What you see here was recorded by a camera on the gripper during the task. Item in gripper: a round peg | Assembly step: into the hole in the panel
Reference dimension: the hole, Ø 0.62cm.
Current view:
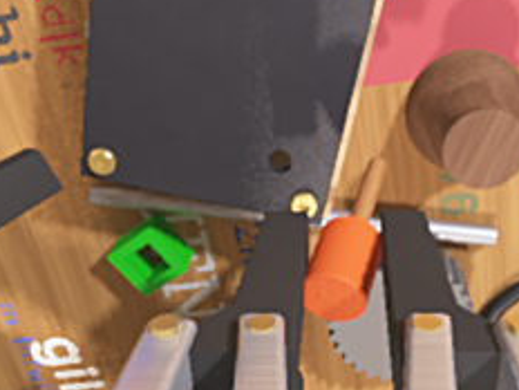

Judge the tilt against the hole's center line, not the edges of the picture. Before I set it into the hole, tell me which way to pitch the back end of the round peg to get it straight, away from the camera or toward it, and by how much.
Toward the camera by 16°
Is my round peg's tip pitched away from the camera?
No.
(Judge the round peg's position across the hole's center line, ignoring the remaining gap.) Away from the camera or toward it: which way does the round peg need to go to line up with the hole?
away
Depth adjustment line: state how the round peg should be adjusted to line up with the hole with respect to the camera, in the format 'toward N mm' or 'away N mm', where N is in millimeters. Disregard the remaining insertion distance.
away 1.8 mm
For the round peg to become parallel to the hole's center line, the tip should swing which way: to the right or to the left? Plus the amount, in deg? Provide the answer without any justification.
Left, 13 deg
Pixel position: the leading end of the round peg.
(377, 165)
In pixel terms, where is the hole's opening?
(279, 161)
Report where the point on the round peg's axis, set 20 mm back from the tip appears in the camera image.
(359, 218)
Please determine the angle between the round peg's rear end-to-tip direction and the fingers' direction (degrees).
21 deg
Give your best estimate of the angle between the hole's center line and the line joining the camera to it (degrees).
22 deg
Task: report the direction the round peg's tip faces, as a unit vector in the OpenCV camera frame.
[0.23, -0.68, 0.70]
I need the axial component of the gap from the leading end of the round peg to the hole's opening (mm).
2.9 mm
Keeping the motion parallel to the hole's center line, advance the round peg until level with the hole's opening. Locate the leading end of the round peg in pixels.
(377, 160)
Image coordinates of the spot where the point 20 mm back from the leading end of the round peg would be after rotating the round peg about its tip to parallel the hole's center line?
(381, 199)
